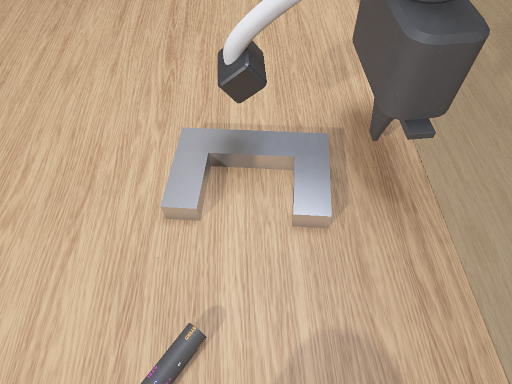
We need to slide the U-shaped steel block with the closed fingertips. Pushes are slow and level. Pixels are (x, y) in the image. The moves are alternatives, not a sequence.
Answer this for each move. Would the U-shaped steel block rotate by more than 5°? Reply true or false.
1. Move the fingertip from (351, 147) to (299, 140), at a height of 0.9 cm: true
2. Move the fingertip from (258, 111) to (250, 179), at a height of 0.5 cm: false
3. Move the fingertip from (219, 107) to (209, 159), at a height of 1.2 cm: true
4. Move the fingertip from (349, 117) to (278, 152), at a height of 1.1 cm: true
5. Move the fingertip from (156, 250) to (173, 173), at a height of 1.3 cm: true
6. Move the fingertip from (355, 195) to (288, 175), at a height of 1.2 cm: false
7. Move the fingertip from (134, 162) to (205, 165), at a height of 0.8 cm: false
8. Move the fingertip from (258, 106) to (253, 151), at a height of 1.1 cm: false
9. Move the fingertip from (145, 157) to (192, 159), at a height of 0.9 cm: false
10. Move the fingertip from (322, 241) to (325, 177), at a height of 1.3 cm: true
